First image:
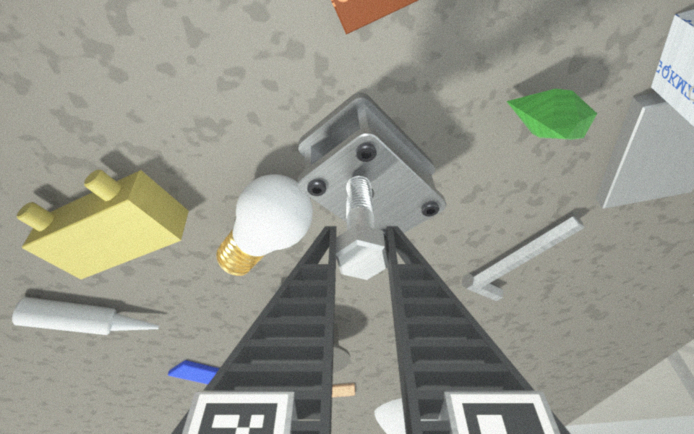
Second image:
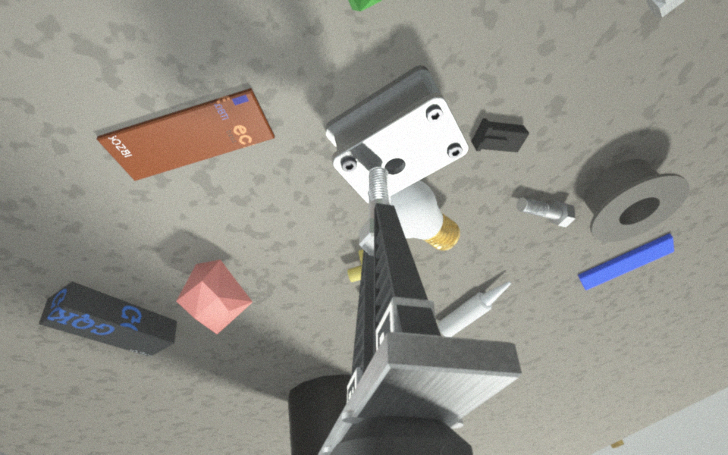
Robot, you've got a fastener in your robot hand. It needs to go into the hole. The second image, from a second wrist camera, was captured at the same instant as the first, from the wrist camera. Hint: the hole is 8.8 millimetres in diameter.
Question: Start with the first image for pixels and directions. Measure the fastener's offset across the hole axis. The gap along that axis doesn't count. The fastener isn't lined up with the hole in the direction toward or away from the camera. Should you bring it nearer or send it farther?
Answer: Farther
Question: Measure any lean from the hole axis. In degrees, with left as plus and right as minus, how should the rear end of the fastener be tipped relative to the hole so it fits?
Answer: -3°
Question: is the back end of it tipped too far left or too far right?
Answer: left
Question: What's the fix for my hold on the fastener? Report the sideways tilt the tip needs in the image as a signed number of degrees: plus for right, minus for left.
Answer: -3°
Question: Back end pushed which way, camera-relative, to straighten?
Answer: Away from the camera.
